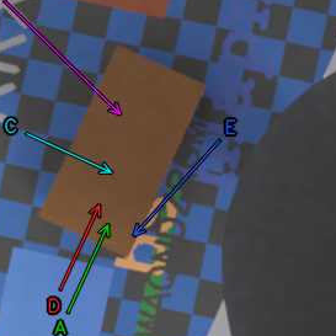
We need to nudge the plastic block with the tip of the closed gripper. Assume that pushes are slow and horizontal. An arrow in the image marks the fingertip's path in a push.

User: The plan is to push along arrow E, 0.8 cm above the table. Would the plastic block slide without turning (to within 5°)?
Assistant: No
